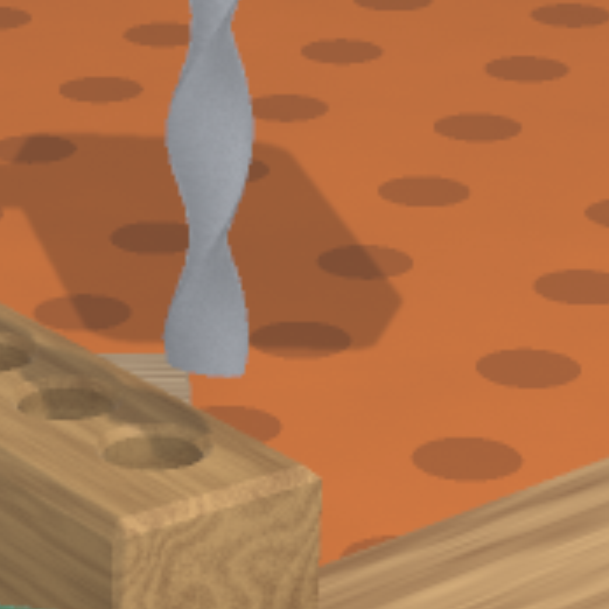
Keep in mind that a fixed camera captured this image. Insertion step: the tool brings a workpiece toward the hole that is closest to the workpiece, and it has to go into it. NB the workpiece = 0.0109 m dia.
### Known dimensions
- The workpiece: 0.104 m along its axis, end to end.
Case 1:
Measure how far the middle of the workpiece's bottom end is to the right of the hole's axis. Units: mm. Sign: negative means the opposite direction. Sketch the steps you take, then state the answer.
Leading end at (205, 367), hole at (153, 446)
Gap along the axis ≈ 10.1 mm
Pushed straight in, it lands at (204, 440)
Its miss has a component of 51.1 px to the right
Scale that way ≈ 7.75 px/mm
Offset = 51.1 / 7.75 = 6.6 mm
=> 6.6
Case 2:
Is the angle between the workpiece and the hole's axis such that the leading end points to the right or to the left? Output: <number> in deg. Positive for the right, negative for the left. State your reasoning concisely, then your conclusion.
Leading end at (205, 367)
30 mm back along its center line: (209, 141)
If it were straight, that would be at (209, 141)
The difference has a component of 0.0 px to the left
At about 8.1 px/mm, that's 0.0 / 8.1 = 0.0 mm
Its tail end leans asin(0.0 / 30) = 0° that way
=> 0
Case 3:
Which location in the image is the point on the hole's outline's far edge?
(153, 426)
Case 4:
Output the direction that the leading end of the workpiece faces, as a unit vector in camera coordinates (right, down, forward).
[0.03, 0.87, 0.50]
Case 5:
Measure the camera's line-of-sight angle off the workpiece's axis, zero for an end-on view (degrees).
68 deg
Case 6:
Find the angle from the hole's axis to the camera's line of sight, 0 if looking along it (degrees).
67 deg
